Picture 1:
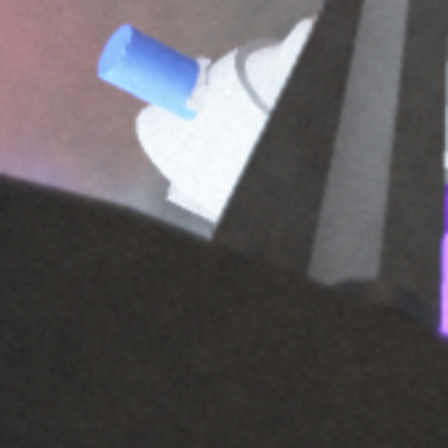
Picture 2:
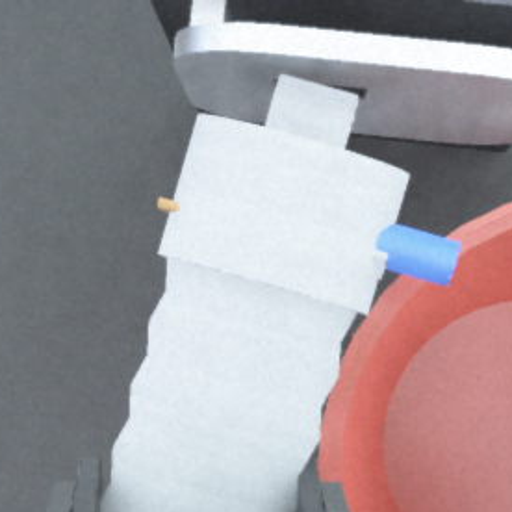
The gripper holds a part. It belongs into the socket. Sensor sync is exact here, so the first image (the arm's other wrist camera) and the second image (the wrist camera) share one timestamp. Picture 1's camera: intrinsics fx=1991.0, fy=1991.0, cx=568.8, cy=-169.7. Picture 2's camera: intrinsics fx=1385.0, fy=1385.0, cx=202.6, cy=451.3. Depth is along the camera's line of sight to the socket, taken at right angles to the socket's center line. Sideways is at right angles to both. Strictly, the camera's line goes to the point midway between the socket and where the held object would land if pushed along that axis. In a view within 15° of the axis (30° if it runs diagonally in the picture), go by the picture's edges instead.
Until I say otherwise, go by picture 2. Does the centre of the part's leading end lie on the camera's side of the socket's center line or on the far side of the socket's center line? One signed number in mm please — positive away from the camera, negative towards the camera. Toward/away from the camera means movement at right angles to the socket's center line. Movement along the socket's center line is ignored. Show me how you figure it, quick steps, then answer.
Picture 2: tip at [319, 88], socket at [320, 89]
Picture 1: tip at [209, 195], socket at [223, 130]
Let g be the gap along the axis, d the offset away from picture 2's camera, and s the offset to the right in picture 2
s ≈ 0.0 mm
In picture 2 it looks -0.1 mm out along the axis: 0.98 g + 0.18 d = -0.1
In picture 1 it looks -4.5 mm out along the axis: 0.56 g + 0.75 d - 0.35 s = -4.5
Solving: g = 1.2 mm, d = -6.9 mm
Final answer: -6.9
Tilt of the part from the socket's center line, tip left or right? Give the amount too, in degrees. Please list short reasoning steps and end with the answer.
Tip at [319, 88]
30 mm back along its center line: [231, 389]
If it were straight, that would be at [282, 399]
The difference has a component of 51.6 px left
At about 10.25 px/mm, that's 51.6 / 10.25 = 5.0 mm
Its rear end leans asin(5.0 / 30) = 10° that way, so its tip points right
Final answer: Right, 10°
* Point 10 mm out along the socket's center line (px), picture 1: [272, 81]
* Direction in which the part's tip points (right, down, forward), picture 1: [-0.66, 0.43, 0.62]
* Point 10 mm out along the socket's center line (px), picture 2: [308, 189]
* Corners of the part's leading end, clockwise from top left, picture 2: [280, 73], [359, 95], [358, 104], [281, 82]
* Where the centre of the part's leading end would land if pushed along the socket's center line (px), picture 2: [321, 75]
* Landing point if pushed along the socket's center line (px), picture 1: [203, 201]
